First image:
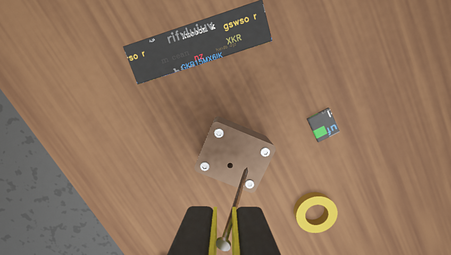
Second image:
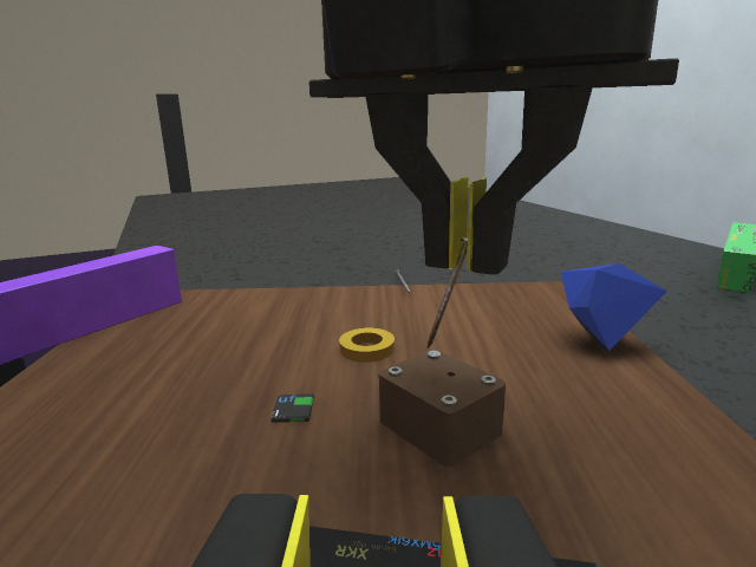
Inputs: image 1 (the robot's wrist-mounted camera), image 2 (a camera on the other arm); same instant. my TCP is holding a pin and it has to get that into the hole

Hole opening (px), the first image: (230, 165)
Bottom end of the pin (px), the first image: (247, 167)
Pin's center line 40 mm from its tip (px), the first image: (227, 231)
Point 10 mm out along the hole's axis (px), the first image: (230, 172)
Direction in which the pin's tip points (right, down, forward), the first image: [0.27, -0.36, 0.89]
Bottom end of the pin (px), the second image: (427, 349)
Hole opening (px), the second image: (451, 374)
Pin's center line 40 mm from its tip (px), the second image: (463, 253)
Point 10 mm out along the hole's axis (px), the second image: (451, 351)
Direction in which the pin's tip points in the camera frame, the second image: [-0.30, 0.91, 0.28]
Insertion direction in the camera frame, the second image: [0.02, 0.95, 0.32]
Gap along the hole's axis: 10.5 mm
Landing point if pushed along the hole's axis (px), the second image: (427, 373)
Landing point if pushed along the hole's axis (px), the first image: (245, 160)
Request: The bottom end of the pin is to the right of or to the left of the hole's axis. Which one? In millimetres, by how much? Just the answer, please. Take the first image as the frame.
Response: Right, 9.1 mm
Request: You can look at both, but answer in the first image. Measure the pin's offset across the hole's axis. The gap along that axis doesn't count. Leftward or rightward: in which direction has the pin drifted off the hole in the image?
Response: Rightward
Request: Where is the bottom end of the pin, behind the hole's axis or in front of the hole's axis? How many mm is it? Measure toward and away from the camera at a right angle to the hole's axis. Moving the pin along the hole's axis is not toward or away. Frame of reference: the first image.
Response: In front, 1.9 mm
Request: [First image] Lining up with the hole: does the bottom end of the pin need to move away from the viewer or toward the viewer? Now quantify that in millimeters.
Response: Away, 1.9 mm
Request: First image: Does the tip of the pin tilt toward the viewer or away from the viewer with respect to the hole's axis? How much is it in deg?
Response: Toward, 8°
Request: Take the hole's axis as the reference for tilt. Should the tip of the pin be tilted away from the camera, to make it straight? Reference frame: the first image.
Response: Yes
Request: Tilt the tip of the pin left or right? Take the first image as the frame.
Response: Left
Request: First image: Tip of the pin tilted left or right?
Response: Right
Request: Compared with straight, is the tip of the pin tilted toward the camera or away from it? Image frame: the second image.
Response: The tip is tilted 4° toward the camera.
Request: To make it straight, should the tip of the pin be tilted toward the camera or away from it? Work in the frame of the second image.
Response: The tip should be tilted 4° away from the camera.
